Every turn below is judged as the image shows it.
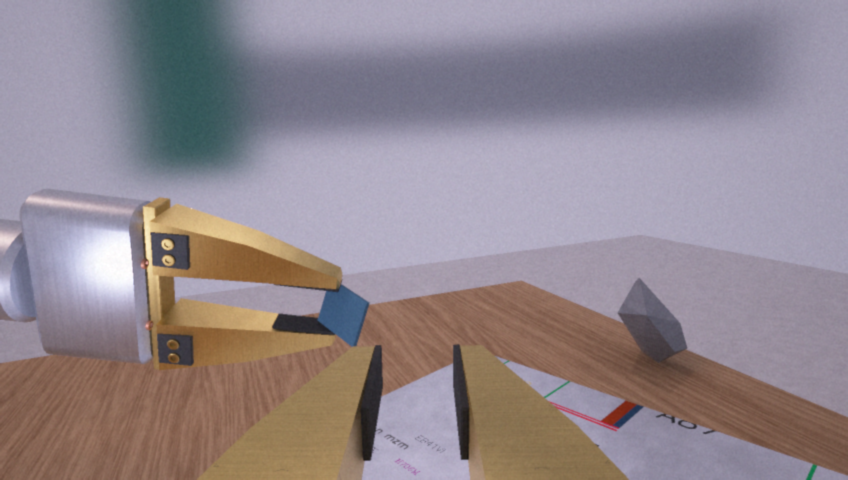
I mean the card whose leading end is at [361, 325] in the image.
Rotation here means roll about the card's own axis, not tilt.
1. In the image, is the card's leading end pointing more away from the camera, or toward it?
Toward
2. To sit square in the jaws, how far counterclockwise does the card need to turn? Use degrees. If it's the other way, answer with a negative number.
15.2
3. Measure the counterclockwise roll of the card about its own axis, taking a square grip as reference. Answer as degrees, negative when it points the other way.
-15.2
